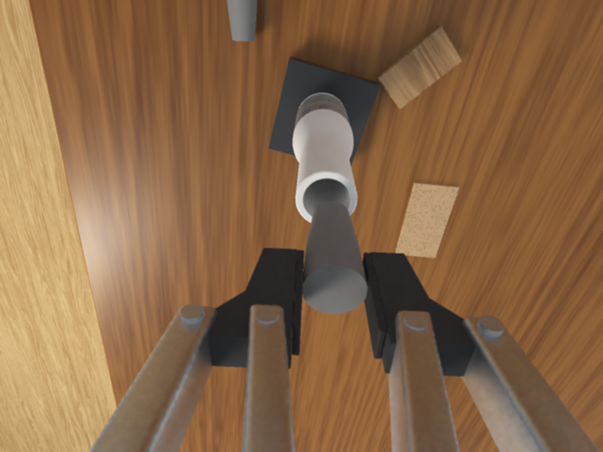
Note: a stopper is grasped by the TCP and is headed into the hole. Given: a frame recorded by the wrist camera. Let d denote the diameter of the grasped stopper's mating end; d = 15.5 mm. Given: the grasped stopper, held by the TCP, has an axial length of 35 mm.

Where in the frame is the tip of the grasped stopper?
x=331, y=217

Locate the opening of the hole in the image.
x=326, y=200

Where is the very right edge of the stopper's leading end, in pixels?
x=349, y=215

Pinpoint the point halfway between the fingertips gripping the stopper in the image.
x=332, y=263

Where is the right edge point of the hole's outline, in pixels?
x=350, y=198

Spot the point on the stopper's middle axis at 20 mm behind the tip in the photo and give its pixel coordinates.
x=332, y=254

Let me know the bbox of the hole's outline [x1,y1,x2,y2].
[302, 178, 350, 220]

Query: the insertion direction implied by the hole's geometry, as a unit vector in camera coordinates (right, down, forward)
[0.03, -0.51, 0.86]

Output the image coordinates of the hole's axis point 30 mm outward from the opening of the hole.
x=329, y=250

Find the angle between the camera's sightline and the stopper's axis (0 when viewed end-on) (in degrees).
32.0

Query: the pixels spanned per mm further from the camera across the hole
2.7

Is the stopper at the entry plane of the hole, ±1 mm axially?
No

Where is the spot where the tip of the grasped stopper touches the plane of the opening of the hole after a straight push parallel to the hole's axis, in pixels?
x=330, y=211

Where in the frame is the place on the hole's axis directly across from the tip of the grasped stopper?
x=326, y=205

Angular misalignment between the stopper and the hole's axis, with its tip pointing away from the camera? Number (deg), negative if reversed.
-2.8

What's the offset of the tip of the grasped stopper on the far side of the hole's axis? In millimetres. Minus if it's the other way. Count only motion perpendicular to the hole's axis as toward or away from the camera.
4

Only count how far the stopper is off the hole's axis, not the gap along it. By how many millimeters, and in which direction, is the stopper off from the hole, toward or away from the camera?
4 mm away from the camera

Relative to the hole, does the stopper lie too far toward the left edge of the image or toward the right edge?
It lies too far toward the right edge.

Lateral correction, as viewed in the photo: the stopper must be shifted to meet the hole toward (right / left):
Left

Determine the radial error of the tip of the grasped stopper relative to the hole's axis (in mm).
4
